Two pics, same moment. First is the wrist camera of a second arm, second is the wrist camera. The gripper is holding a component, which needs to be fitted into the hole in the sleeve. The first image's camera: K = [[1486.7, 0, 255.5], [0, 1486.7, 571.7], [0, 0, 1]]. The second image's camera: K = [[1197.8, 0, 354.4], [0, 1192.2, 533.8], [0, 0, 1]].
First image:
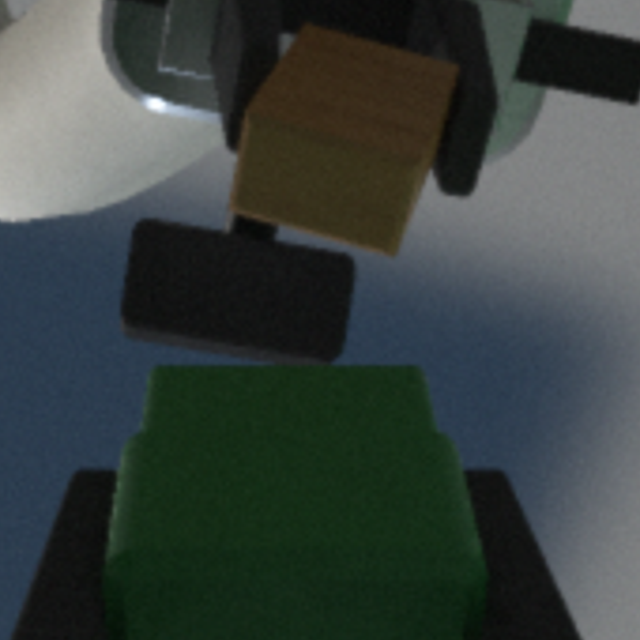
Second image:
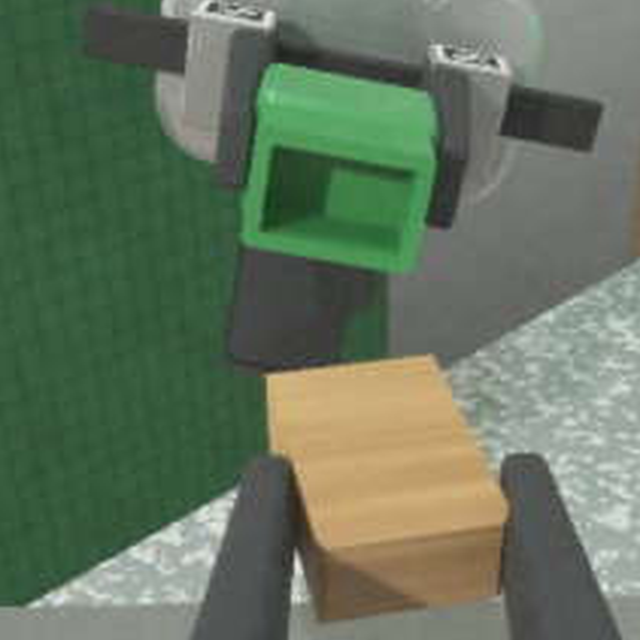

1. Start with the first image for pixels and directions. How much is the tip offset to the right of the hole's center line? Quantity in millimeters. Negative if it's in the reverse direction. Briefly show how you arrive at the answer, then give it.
Tip at (320, 189), hole at (286, 449)
Gap along the axis ≈ 44.3 mm
Pushed straight in, it lands at (335, 327)
Its miss has a component of 57.4 px to the right
Scale that way ≈ 9.18 px/mm
Offset = 57.4 / 9.18 = 6.3 mm
Final answer: 6.3
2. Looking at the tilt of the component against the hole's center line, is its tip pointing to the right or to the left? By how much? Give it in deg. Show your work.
Tip at (320, 189)
30 mm back along its center line: (363, 106)
If it were straight, that would be at (312, 122)
The difference has a component of 50.6 px to the right
At about 6.8 px/mm, that's 50.6 / 6.8 = 7.4 mm
Its back end leans asin(7.4 / 30) = 14° that way, so its tip points to the left
Final answer: Left, 14°
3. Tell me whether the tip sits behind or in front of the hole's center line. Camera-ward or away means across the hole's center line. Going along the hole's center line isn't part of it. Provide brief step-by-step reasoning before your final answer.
Tip at (320, 189), hole at (286, 449)
Gap along the axis ≈ 44.3 mm
Pushed straight in, it lands at (335, 327)
Its miss has a component of 117.6 px toward the viewer
Scale that way ≈ 8.28 px/mm
Offset = 117.6 / 8.28 = 14.2 mm
Final answer: In front
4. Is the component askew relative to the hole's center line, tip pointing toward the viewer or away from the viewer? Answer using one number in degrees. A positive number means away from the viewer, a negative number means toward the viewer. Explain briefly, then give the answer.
Tip at (320, 189)
30 mm back along its center line: (363, 106)
If it were straight, that would be at (312, 122)
The difference has a component of 13.1 px toward the viewer
At about 6.8 px/mm, that's 13.1 / 6.8 = 1.9 mm
Its back end leans asin(1.9 / 30) = 4° that way, so its tip points away from the viewer
Final answer: 4
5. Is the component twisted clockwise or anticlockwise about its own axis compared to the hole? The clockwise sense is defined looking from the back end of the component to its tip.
Anticlockwise
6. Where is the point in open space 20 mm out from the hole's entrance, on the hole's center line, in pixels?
(283, 371)
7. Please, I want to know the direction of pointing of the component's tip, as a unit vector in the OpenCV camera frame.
[-0.24, 0.60, -0.76]
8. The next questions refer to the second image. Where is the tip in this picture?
(348, 402)
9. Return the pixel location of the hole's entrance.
(337, 202)
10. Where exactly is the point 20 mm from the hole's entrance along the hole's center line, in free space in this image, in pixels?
(334, 242)
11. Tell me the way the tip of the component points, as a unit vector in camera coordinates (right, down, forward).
[-0.22, -0.63, 0.74]
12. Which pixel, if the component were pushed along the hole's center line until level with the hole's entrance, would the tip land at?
(351, 288)
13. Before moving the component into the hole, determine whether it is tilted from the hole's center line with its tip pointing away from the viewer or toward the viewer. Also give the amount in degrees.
Toward, 7°
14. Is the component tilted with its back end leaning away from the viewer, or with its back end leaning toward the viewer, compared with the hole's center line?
Away
